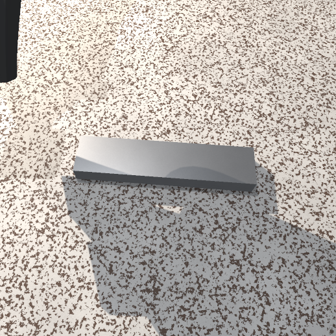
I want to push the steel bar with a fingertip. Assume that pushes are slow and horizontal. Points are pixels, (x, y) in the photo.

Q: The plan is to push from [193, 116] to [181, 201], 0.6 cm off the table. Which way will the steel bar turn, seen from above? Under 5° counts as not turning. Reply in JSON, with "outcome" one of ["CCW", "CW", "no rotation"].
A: {"outcome": "CW"}
